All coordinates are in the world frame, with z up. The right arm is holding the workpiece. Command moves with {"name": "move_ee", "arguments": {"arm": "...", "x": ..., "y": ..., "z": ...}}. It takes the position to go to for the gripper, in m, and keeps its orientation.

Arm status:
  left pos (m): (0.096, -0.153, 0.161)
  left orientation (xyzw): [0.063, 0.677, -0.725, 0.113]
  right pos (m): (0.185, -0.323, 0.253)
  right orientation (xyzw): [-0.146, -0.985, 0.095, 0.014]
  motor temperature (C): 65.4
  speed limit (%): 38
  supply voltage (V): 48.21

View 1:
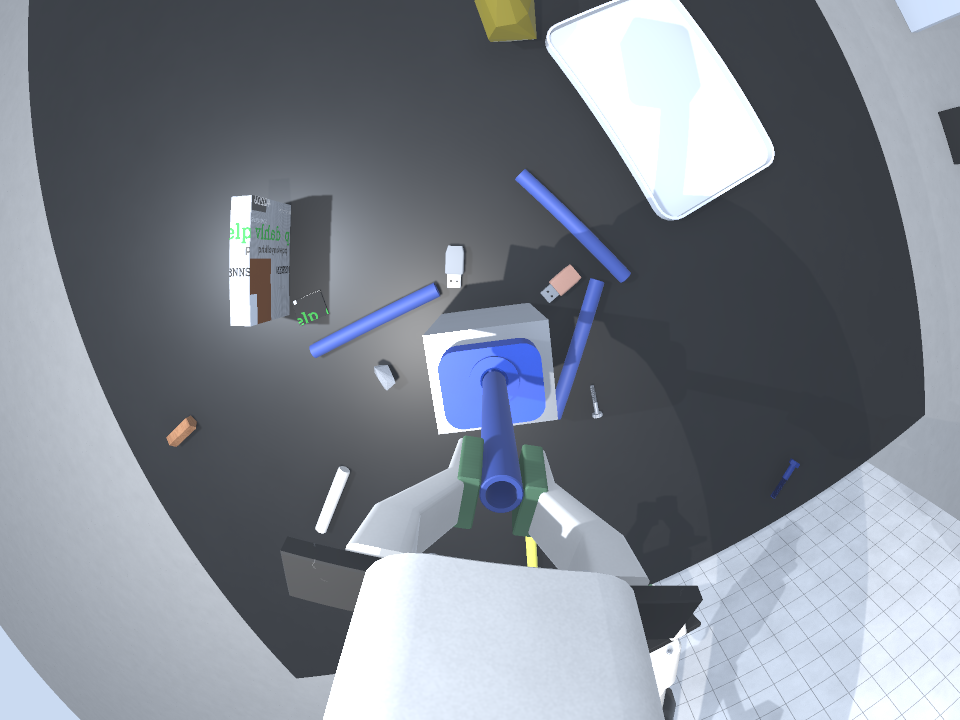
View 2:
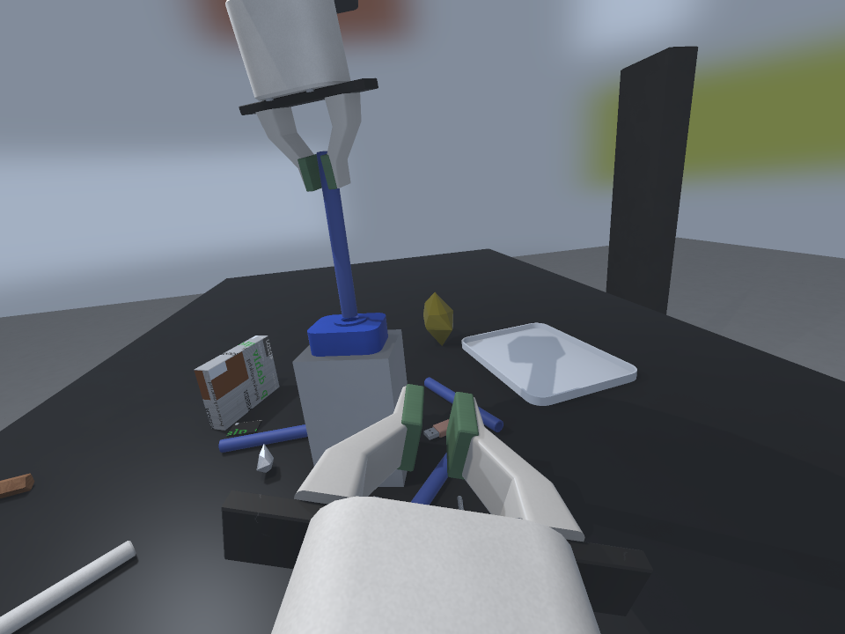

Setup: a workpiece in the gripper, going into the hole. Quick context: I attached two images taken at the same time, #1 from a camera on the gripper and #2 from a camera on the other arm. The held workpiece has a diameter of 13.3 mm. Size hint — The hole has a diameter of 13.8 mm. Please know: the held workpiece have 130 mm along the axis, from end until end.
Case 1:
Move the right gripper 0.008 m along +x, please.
{"name": "move_ee", "arguments": {"arm": "right", "x": 0.193, "y": -0.323, "z": 0.253}}
